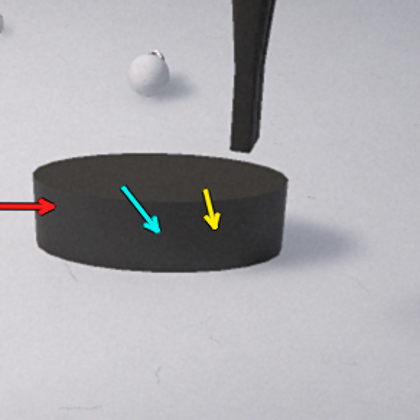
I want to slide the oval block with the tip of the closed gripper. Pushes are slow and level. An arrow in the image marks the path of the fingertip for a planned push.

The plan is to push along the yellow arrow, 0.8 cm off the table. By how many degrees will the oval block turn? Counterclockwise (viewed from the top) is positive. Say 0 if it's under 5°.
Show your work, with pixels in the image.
The push goes from [205, 190] to [214, 227].
In the image, it goes mostly down.
The center of mass is at [157, 210]. Projected to the push's height, it's at [157, 229].
The push's line passes right of the center of mass.
Pushing down, right of the center of mass, turns it clockwise.
Answer: -24
